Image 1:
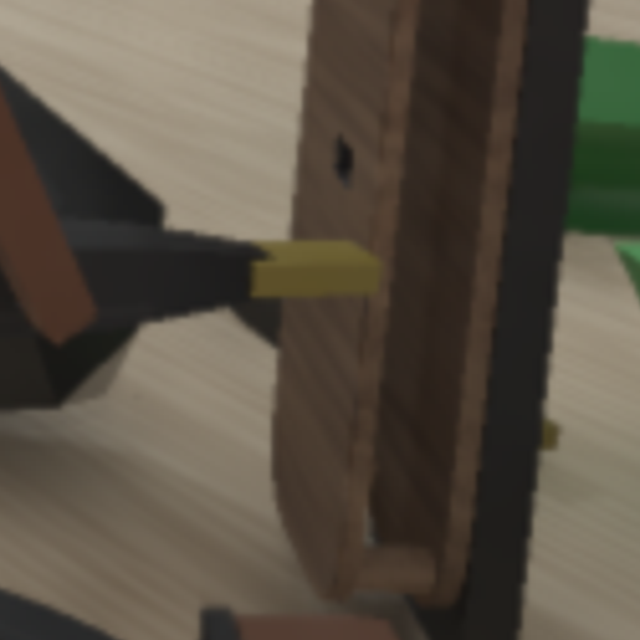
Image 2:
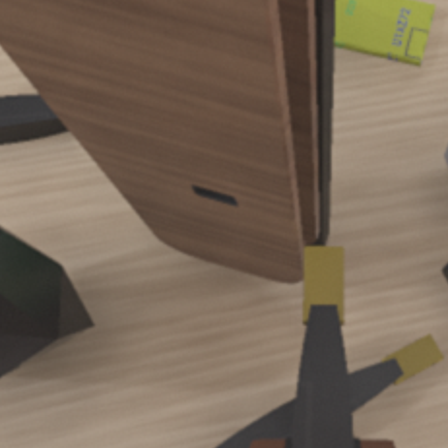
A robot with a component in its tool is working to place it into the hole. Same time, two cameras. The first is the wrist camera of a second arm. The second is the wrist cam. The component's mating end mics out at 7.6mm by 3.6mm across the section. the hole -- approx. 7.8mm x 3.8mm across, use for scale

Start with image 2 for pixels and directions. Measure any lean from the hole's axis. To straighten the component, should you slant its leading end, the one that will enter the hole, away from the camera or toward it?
toward
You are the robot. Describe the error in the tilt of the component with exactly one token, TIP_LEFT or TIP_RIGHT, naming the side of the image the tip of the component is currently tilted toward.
TIP_LEFT
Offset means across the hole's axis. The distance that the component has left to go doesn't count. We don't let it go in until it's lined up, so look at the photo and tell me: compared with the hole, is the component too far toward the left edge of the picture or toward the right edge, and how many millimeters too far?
Toward the right edge, 22 mm
